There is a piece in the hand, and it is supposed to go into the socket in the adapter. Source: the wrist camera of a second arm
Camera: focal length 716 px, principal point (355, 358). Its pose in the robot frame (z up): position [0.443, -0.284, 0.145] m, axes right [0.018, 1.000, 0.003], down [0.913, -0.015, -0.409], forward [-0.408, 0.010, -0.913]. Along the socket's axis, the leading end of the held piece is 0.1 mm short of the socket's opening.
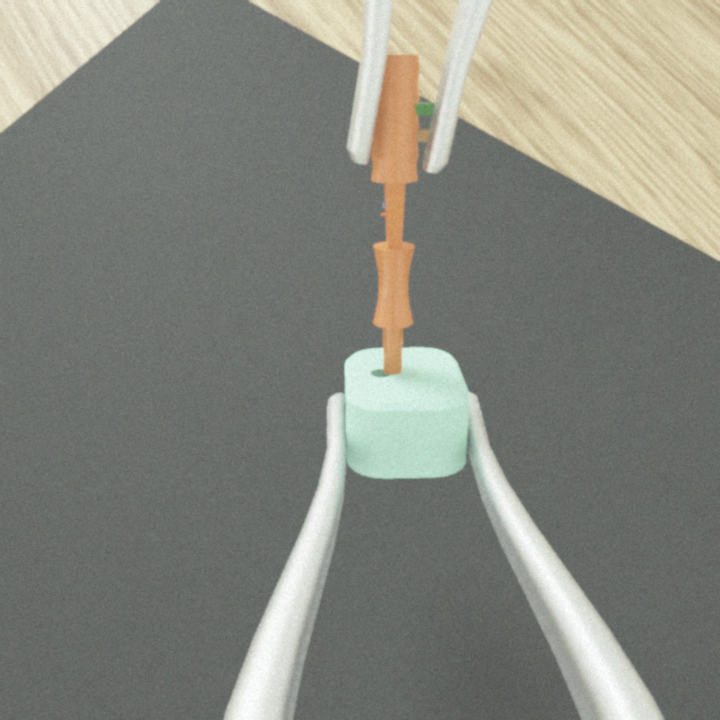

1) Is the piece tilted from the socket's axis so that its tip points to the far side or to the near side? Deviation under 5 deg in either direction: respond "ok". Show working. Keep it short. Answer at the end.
If it were straight, the piece would be seen about 67° from end-on
It's seen about 67° from end-on
Its tail end leans 67 - 67 = 0°
=> ok
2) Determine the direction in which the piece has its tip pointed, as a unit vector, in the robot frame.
[0.69, 0.00, -0.72]
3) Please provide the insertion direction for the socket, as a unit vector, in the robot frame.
[0.69, 0.00, -0.72]
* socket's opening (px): (381, 373)
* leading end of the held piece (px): (392, 371)
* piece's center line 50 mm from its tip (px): (395, 123)
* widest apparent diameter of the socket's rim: 22 px
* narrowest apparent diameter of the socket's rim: 9 px
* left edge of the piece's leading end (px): (383, 371)
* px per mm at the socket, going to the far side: 1.9
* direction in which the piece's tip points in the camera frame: [0.01, 0.93, 0.38]
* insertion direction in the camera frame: [0.01, 0.93, 0.38]
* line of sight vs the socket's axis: 67 deg
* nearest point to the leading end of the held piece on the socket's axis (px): (381, 372)
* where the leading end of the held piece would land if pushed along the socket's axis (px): (392, 371)
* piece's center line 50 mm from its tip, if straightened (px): (395, 123)
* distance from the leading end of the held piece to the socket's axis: 2.5 mm
